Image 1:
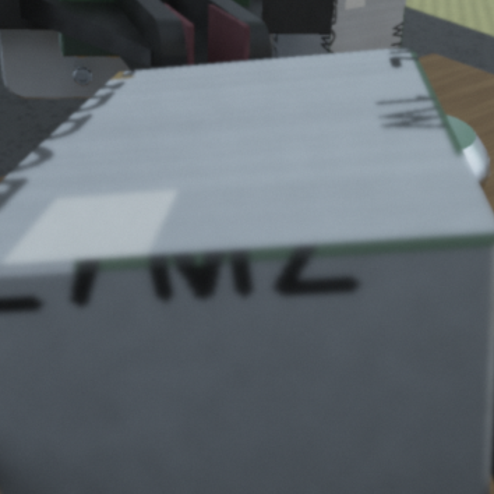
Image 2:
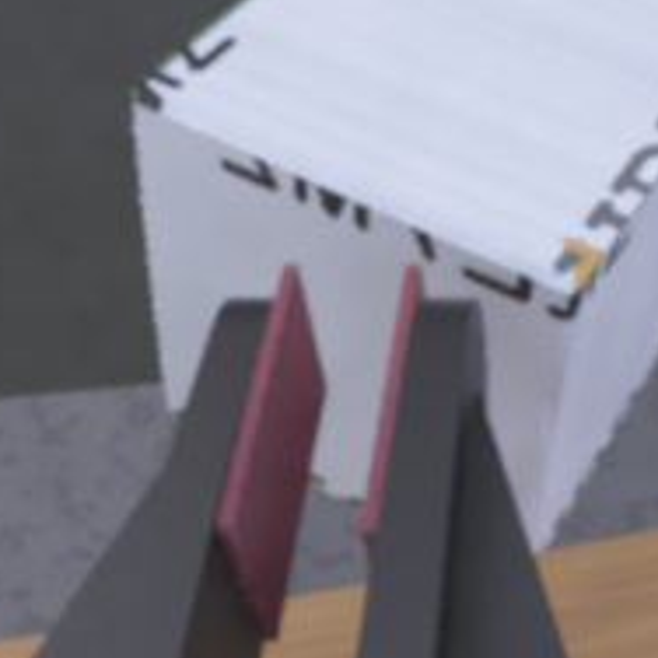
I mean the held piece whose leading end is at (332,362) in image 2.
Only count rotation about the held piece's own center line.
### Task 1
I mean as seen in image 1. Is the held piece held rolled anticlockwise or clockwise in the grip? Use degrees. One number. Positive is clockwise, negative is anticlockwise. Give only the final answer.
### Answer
-7
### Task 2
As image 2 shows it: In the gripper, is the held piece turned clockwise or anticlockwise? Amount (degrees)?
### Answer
7° clockwise
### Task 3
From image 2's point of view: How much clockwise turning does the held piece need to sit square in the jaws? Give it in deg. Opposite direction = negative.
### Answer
-7
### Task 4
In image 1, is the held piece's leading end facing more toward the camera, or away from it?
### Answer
Away
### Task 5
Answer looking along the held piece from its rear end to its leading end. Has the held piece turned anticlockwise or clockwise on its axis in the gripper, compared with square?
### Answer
Anticlockwise
